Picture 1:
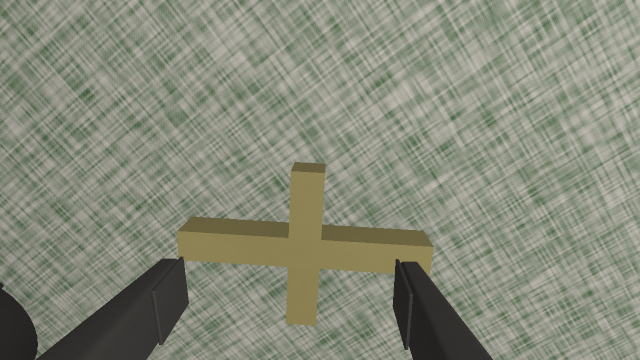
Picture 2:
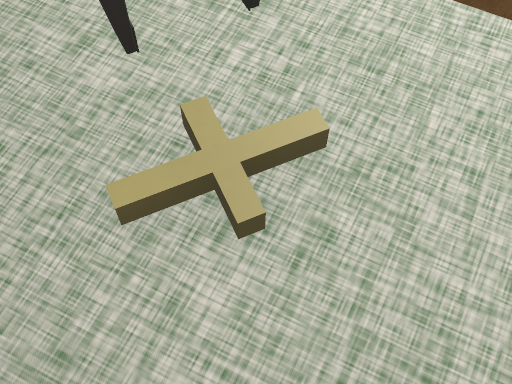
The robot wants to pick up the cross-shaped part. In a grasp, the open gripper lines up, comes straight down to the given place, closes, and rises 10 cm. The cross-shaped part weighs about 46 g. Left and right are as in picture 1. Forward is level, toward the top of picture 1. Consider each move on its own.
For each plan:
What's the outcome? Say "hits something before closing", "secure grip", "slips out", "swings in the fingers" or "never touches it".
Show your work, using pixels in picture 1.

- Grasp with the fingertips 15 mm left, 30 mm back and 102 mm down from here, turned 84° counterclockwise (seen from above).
Open fingertips: [281, 269] and [288, 183]
Their height above the table: -14 mm
Way in: a finger hits the cross-shaped part at [295, 204].
Answer: hits something before closing

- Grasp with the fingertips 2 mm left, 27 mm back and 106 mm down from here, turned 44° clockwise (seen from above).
Open fingertips: [273, 189] and [340, 249]
Their height above the table: -18 mm
Way in: a finger hits the table at [350, 257].
Answer: hits something before closing

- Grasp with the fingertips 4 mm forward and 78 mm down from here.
Open fingertips: [251, 180] and [364, 181]
Their height above the table: 9 mm
Way in: clear.
The fingers overlap it by 9 mm from their tips.
Width at the pads: 15 mm
Once gripped, the pads press on it head-on.
Weight: about 46 g
Center of mass: [305, 244], 34 mm horizontally from the middle of where it's gripped
The pads can hold that.
Answer: secure grip

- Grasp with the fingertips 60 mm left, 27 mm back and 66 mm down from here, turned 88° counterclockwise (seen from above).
Open fingertips: [183, 300] and [175, 197]
Their height above the table: 21 mm
Way in: clear.
Between the pads: nothing. They close 3 mm short of it.
Answer: never touches it

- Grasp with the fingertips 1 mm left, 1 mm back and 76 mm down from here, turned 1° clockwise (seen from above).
Open fingertips: [248, 191] and [361, 193]
Their height above the table: 11 mm
Way in: clear.
The fingers overlap it by 7 mm from their tips.
Width at the pads: 15 mm
Once gripped, the pads press on it head-on.
Weight: about 46 g
Center of mass: [305, 244], 28 mm horizontally from the middle of where it's gripped
The pads can hold that.
Answer: secure grip

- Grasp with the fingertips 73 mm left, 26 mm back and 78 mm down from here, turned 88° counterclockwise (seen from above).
Open fingertips: [167, 284] and [157, 187]
Their height above the table: 10 mm
Way in: clear.
Between the pads: nothing. They close 4 mm to the side of it.
Answer: never touches it
